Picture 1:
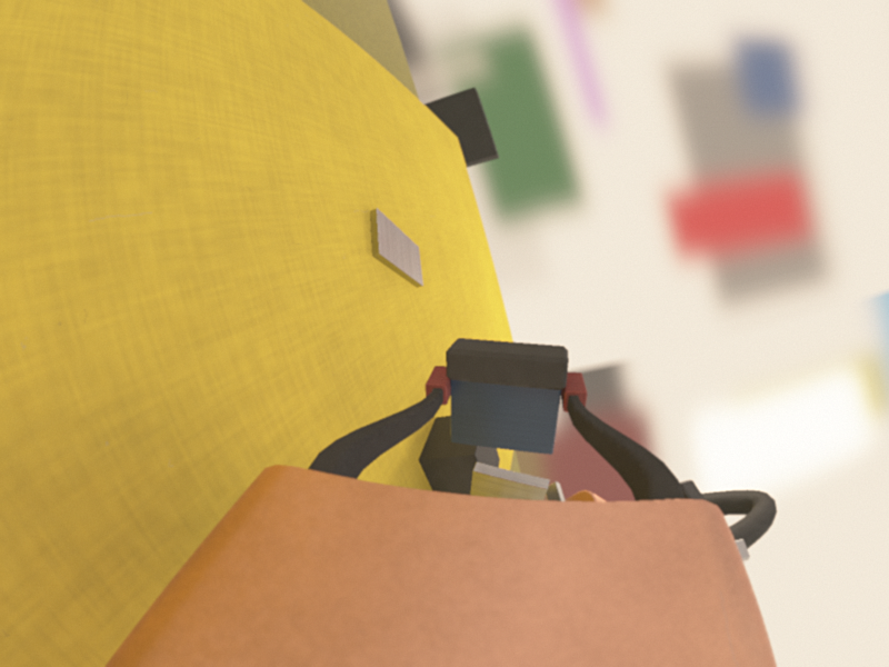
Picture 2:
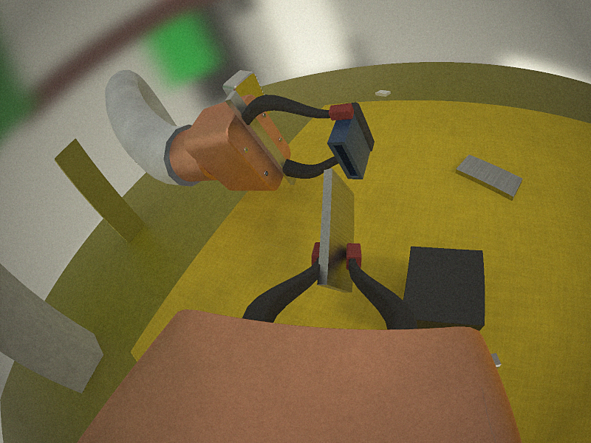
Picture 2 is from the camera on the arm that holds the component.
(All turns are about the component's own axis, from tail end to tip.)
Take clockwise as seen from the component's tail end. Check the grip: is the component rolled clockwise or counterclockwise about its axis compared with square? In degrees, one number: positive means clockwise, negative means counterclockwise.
-24

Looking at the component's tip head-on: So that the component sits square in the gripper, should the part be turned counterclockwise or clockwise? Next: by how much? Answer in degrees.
24° counterclockwise

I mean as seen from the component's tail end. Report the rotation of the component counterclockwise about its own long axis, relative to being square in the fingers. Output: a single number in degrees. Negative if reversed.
+24
